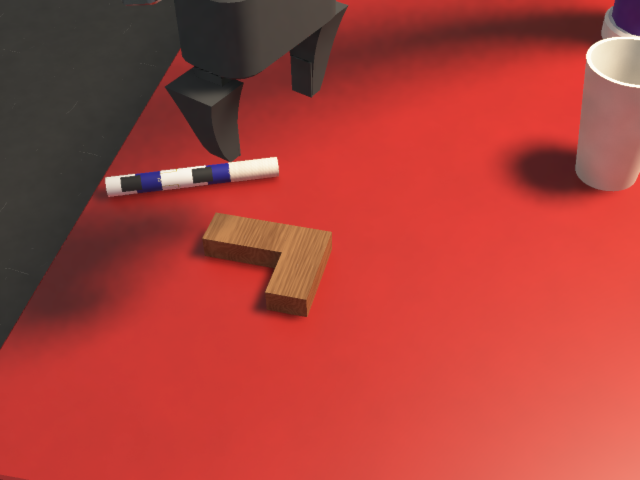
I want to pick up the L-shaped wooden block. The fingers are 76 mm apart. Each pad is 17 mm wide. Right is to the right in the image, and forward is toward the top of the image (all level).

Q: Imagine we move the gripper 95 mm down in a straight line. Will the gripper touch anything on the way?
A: No.
